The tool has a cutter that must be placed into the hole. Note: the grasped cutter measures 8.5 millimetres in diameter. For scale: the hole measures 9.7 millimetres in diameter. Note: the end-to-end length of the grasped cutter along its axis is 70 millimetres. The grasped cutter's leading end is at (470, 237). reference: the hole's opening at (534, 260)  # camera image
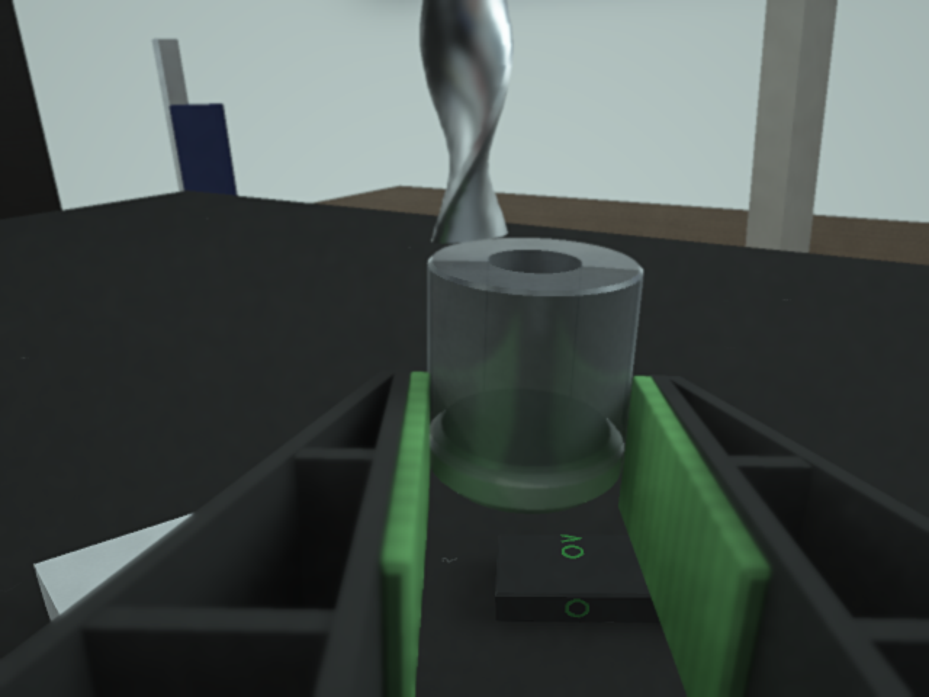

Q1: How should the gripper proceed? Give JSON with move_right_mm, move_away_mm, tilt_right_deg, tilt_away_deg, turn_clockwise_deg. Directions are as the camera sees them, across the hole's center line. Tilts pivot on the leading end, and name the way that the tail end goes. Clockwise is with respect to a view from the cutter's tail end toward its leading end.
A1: {"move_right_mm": 6.5, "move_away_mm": 1.8, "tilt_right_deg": 3, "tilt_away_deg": -1, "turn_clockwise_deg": 0}
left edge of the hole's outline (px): (487, 259)
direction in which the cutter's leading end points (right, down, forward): [0.02, 0.94, 0.34]
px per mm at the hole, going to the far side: 2.5
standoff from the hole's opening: 2.6 mm
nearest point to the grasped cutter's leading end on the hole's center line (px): (536, 235)
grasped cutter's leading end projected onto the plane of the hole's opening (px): (469, 263)
